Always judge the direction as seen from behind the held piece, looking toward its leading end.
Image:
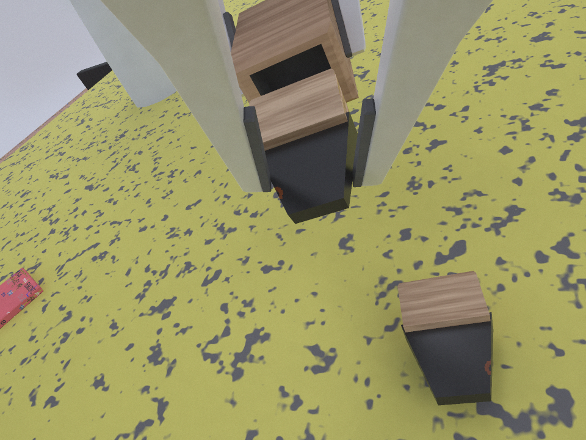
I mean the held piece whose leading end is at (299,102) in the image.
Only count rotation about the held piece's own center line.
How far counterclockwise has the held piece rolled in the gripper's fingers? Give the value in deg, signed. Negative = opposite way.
18
